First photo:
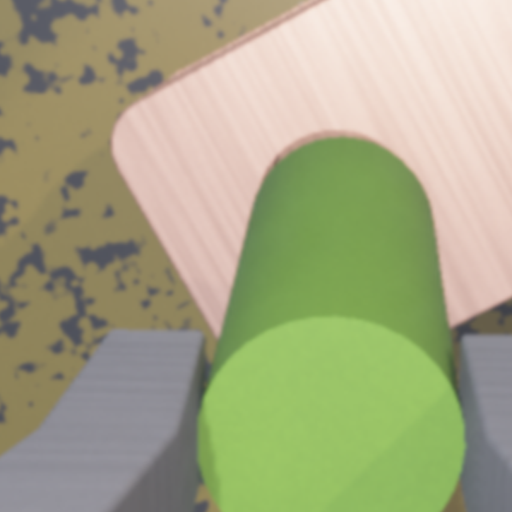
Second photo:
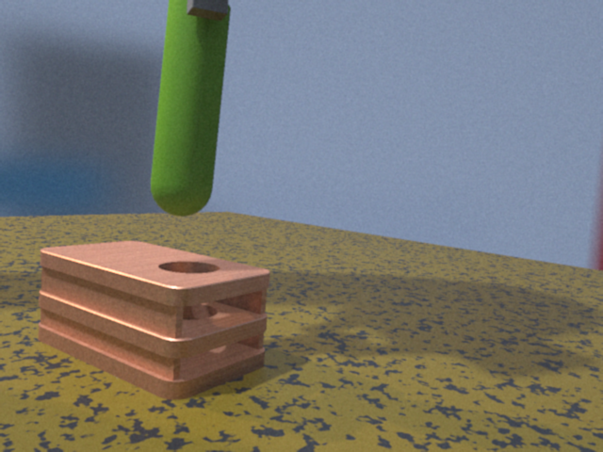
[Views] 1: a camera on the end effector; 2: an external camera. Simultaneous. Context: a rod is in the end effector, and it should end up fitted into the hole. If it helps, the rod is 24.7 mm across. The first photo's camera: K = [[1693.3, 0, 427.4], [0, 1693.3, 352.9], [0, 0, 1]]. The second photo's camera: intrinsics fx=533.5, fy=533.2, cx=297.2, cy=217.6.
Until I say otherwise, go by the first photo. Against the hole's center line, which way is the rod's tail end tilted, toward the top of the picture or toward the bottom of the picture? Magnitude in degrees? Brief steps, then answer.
Tip at (343, 206)
50 mm back along its center line: (337, 319)
If it were straight, that would be at (310, 292)
The difference has a component of 27.7 px toward the bottom of the picture
At about 8.65 px/mm, that's 27.7 / 8.65 = 3.2 mm
Its tail end leans asin(3.2 / 50) = 4° that way, so its tip points toward the top of the picture
Final answer: 4° down
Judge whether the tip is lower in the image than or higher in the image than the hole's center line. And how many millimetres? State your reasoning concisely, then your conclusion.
Tip at (343, 206), hole at (337, 211)
Gap along the axis ≈ 20.7 mm
Pushed straight in, it lands at (353, 180)
Its miss has a component of 31.2 px toward the top of the picture
Scale that way ≈ 6.48 px/mm
Offset = 31.2 / 6.48 = 4.8 mm
Final answer: 4.8 mm higher
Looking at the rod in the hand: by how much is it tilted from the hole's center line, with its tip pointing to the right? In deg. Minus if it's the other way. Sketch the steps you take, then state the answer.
Tip at (343, 206)
50 mm back along its center line: (337, 319)
If it were straight, that would be at (310, 292)
The difference has a component of 26.0 px to the right
At about 8.91 px/mm, that's 26.0 / 8.91 = 2.9 mm
Its tail end leans asin(2.9 / 50) = 3° that way, so its tip points to the left
Final answer: -3
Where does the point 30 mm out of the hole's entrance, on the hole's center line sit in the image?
(320, 254)
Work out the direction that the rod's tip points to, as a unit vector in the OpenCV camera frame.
[-0.03, -0.34, 0.94]
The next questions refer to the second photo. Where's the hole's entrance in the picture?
(189, 267)
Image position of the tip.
(178, 215)
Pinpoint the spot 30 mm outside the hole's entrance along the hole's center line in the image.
(193, 194)
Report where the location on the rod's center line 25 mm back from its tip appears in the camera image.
(185, 154)
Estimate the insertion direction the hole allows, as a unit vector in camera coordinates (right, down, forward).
[-0.07, 0.99, 0.09]
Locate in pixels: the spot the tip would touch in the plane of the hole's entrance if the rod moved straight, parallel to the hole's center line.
(176, 266)
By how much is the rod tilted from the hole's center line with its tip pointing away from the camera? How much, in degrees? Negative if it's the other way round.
-4
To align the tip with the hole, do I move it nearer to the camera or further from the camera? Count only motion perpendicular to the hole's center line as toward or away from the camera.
Nearer
